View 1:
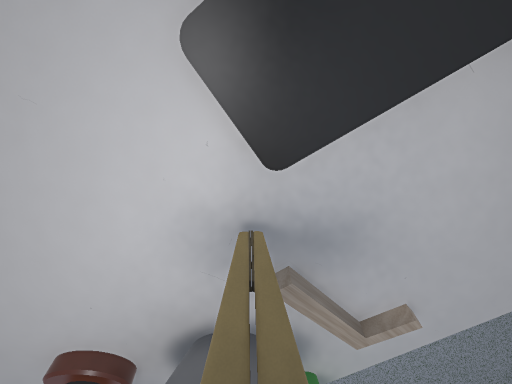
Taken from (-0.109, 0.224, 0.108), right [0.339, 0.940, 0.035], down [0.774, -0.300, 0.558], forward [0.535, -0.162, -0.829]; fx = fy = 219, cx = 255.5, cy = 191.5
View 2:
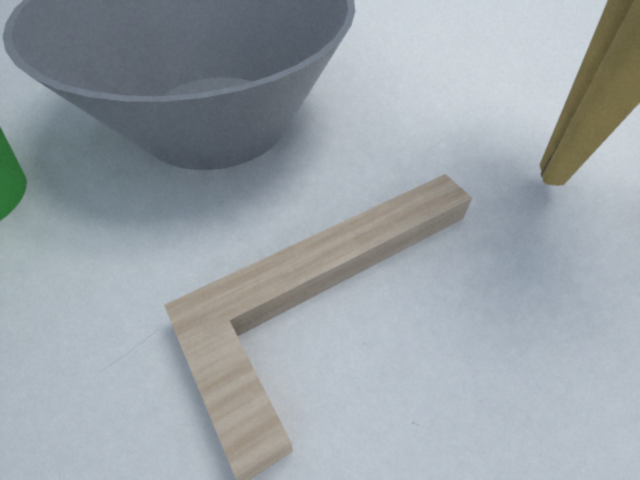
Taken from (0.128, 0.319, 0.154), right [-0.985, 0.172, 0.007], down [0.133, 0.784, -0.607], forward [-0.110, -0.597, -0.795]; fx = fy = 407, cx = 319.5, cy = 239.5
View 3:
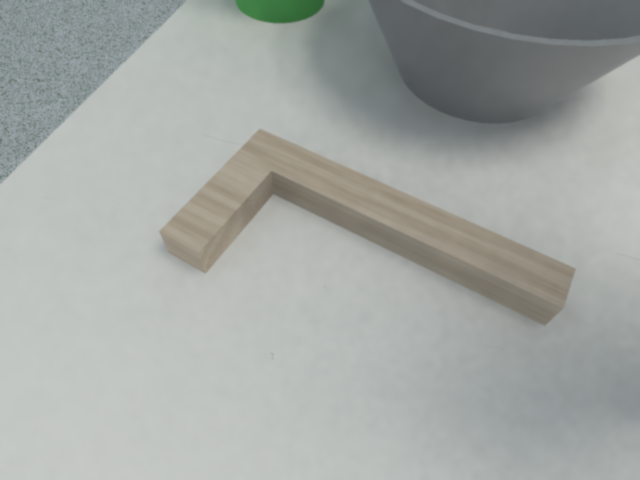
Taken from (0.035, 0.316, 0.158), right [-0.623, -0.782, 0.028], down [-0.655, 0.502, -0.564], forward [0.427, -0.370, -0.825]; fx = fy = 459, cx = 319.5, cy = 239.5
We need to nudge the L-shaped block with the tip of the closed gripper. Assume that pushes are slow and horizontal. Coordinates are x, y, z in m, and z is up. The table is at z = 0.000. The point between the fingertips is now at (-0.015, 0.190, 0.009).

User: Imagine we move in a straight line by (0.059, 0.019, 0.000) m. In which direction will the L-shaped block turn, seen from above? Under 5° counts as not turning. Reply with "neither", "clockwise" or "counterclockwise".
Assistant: neither

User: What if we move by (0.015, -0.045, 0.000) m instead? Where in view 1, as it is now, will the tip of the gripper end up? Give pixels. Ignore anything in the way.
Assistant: (198, 267)

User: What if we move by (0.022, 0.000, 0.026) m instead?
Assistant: (264, 292)

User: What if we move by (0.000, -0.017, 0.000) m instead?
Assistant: (226, 242)
